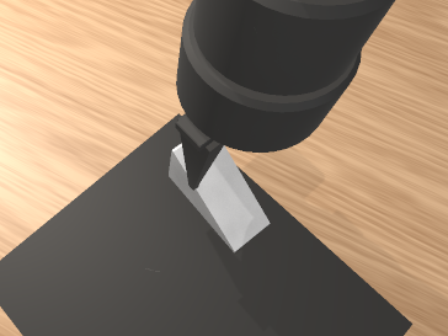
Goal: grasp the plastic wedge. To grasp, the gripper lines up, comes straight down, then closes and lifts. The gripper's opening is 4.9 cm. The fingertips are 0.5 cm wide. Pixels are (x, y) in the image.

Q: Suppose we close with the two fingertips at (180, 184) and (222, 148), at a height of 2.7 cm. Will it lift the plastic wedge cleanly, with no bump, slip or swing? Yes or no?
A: Yes
